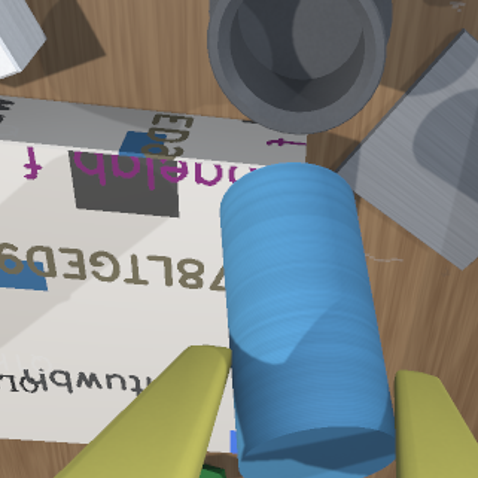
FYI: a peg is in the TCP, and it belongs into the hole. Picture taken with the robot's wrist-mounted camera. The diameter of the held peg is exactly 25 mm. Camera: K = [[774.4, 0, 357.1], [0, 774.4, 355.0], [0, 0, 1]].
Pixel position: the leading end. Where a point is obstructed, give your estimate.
(288, 210)
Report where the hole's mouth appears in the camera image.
(297, 52)
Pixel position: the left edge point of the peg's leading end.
(219, 211)
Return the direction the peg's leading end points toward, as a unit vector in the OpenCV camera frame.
[-0.14, -0.87, 0.48]
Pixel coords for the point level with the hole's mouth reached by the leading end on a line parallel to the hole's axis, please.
(293, 156)
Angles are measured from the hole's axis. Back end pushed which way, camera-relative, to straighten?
Toward the camera.
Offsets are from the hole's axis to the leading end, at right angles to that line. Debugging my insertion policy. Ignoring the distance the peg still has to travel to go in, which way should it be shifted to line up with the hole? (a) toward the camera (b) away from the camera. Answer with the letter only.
a
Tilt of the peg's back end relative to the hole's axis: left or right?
right
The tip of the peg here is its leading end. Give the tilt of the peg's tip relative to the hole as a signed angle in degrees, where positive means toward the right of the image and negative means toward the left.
-10°
